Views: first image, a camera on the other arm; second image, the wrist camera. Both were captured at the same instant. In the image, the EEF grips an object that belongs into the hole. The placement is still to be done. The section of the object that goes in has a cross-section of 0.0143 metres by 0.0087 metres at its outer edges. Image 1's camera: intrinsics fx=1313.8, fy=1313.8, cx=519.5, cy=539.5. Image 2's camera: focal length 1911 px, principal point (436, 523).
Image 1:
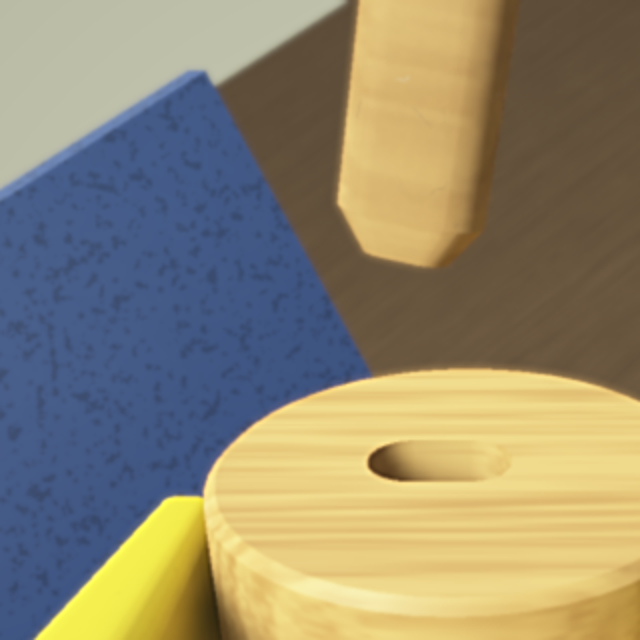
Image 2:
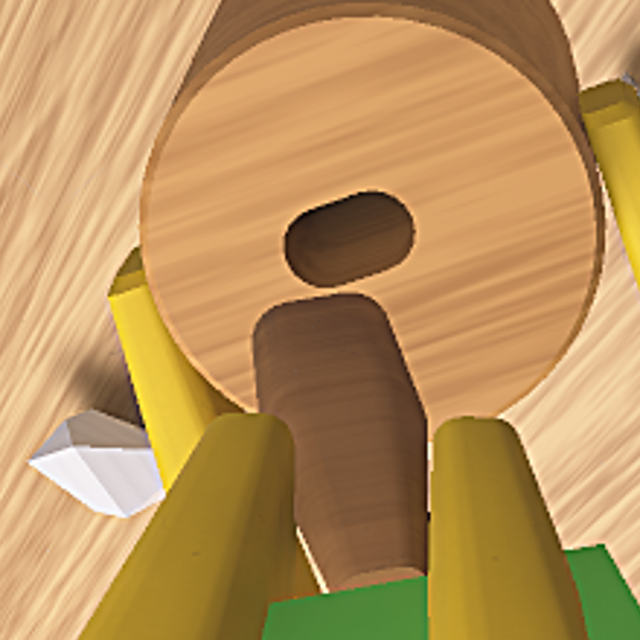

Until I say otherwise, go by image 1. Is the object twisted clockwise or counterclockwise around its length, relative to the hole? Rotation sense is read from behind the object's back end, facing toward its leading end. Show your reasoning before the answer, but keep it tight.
Across its leading end, its midline runs from (363, 247) to (448, 265)
Matched to the hole, that would run from (362, 249) to (449, 263)
So it's rolled about 12° clockwise
Answer: Clockwise
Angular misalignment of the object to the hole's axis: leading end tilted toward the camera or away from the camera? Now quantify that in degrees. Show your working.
If it were straight, the object would be seen about 72° from end-on
It's seen about 77° from end-on
Its back end leans 77 - 72 = 5° away from the camera, so its leading end points toward the camera
Answer: Toward, 5 degrees
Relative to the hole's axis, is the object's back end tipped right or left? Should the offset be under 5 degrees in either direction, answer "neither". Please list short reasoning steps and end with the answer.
Leading end at (406, 256)
10 mm back along its center line: (419, 150)
If it were straight, that would be at (401, 151)
The difference has a component of 18.7 px right
At about 10.8 px/mm, that's 18.7 / 10.8 = 1.7 mm
Its back end leans asin(1.7 / 10) = 10° that way, so its leading end points left
Answer: Right
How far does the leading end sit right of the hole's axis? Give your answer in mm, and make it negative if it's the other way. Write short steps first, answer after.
Leading end at (406, 256), hole at (439, 460)
Gap along the axis ≈ 22.5 mm
Pushed straight in, it lands at (415, 464)
Its miss has a component of 24.5 px left
Scale that way ≈ 9.52 px/mm
Offset = 24.5 / 9.52 = 2.6 mm
Answer: -2.6
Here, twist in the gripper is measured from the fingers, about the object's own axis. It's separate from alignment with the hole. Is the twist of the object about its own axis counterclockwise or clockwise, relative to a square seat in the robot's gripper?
Counterclockwise
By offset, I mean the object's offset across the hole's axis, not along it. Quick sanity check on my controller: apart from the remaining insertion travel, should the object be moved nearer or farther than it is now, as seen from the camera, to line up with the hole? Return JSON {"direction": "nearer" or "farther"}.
{"direction": "farther"}
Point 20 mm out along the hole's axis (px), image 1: (433, 278)
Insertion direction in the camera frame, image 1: [0.00, 0.86, 0.51]
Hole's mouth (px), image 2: (349, 240)
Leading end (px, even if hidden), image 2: (319, 328)
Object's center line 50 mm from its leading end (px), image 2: (355, 476)
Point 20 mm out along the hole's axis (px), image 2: (339, 305)
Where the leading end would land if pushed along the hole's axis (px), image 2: (331, 254)
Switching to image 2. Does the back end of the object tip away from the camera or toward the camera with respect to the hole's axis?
Toward
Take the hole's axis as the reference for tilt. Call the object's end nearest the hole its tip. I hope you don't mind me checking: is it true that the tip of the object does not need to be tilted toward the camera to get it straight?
No
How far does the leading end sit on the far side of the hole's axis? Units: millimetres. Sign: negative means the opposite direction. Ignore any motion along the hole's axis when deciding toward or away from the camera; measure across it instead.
2.0
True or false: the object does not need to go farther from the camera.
True
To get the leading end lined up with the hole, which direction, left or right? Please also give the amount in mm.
Right, 1.8 mm
